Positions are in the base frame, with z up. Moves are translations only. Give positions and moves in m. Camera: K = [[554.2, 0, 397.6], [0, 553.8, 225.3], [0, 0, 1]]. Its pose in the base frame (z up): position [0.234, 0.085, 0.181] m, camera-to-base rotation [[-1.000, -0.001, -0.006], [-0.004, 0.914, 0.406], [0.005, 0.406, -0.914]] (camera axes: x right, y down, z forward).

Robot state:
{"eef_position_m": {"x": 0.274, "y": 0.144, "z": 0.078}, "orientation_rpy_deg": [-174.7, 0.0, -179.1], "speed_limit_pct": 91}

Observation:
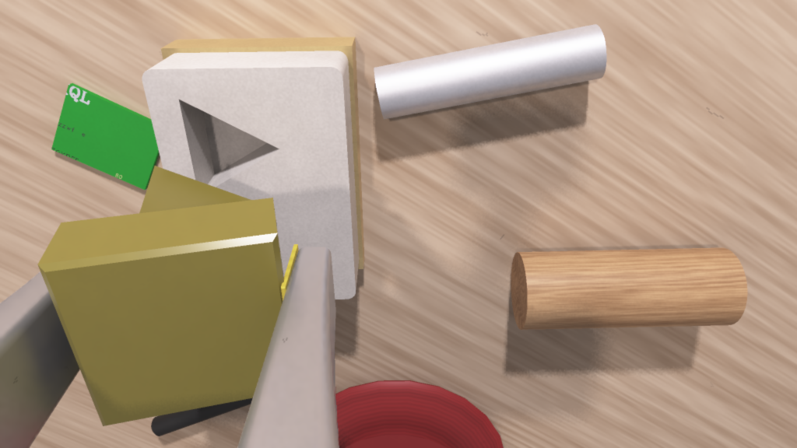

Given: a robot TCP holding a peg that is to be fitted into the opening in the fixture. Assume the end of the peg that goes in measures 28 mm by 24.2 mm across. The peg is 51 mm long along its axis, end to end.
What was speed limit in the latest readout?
91%

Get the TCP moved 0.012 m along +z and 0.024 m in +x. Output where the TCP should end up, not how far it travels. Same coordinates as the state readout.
{"x": 0.298, "y": 0.144, "z": 0.090}

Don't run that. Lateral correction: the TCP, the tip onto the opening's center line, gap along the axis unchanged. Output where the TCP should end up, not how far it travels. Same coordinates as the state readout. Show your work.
Now at {"x": 0.274, "y": 0.144, "z": 0.078}
Move by {"x": -0.002, "y": -0.010, "z": 0.001}
x: 0.274 - 0.002 = 0.272
y: 0.144 - 0.010 = 0.134
z: 0.078 + 0.001 = 0.079
=> {"x": 0.272, "y": 0.134, "z": 0.079}
